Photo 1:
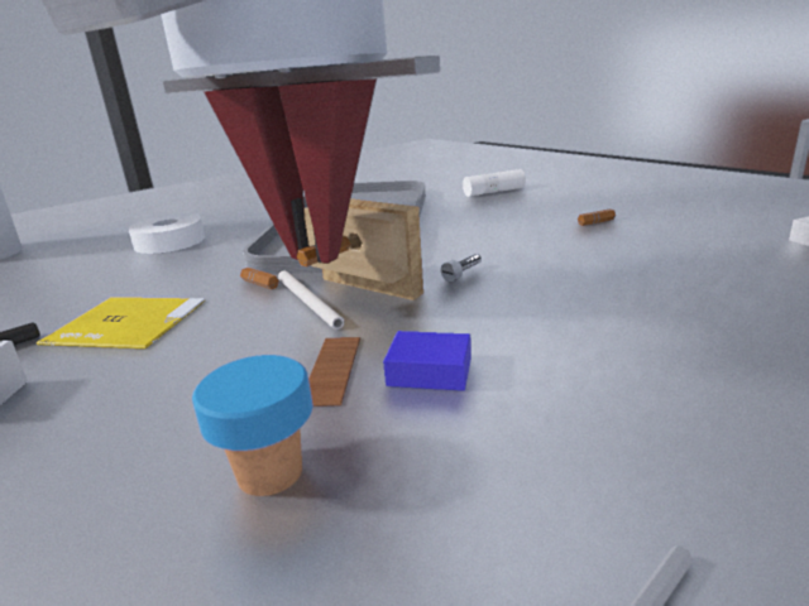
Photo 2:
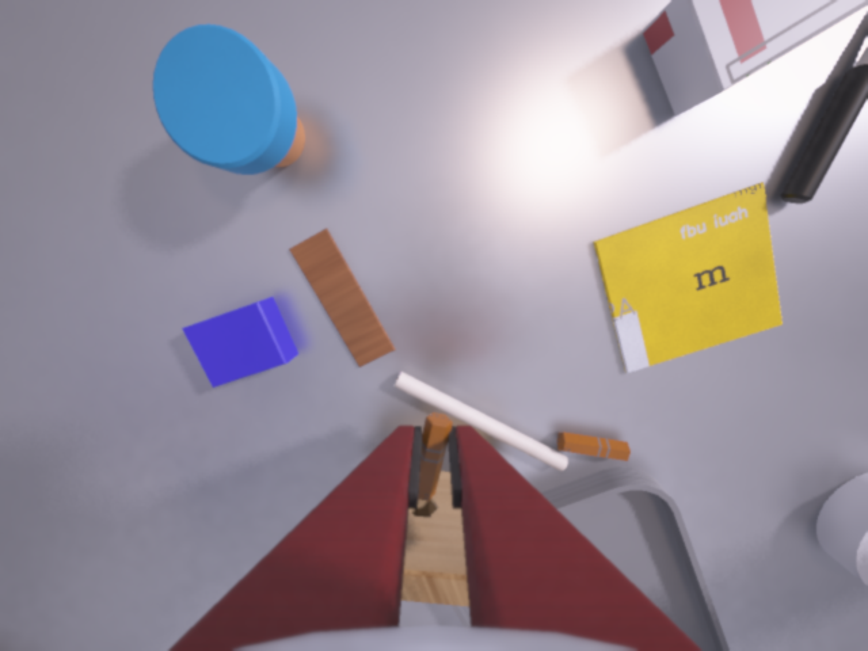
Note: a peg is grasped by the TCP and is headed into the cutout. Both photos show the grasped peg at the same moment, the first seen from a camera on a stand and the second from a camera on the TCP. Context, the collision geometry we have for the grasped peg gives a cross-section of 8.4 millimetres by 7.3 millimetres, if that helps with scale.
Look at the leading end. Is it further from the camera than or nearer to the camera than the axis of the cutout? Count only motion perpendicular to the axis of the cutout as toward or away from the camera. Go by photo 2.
Nearer
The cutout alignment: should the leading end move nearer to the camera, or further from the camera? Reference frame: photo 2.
Further
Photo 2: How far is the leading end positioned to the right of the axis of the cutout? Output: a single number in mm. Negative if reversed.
-0.5
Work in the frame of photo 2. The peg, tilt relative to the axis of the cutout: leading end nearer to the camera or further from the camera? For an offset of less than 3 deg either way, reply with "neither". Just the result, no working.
neither
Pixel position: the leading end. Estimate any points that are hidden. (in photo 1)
(345, 242)
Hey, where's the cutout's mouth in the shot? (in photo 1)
(354, 242)
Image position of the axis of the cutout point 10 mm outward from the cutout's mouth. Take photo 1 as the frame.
(341, 248)
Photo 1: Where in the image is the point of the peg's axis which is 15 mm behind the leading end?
(321, 251)
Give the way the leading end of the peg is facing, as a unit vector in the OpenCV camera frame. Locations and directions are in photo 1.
[0.67, -0.35, 0.66]
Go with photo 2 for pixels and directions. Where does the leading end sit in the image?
(422, 492)
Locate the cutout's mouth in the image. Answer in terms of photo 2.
(422, 505)
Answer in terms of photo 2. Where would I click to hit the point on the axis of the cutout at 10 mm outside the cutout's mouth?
(424, 479)
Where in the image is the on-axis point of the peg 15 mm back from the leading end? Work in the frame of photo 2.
(431, 452)
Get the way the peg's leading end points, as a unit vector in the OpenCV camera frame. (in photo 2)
[-0.21, 0.95, 0.22]
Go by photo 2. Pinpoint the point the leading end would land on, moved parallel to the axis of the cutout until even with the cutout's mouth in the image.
(420, 510)
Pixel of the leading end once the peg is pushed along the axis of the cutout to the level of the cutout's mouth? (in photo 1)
(354, 238)
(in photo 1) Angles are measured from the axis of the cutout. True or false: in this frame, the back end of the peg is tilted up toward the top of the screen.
True
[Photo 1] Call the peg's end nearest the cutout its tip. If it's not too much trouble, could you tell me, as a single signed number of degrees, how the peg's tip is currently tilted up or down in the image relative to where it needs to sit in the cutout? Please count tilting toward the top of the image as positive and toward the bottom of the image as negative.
-2°
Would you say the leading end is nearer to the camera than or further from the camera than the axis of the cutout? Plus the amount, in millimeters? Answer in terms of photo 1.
1.4 mm nearer
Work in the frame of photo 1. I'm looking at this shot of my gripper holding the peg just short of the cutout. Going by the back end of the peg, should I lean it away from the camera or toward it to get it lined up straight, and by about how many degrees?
Toward the camera, 6°
